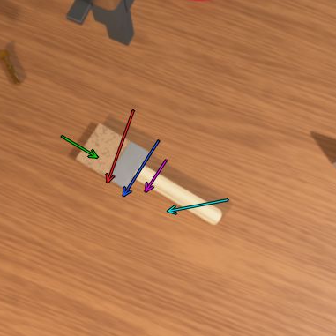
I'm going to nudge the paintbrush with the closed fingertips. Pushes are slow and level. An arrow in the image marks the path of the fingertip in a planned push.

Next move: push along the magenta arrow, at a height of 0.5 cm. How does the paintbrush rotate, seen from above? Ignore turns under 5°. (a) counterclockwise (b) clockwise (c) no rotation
b
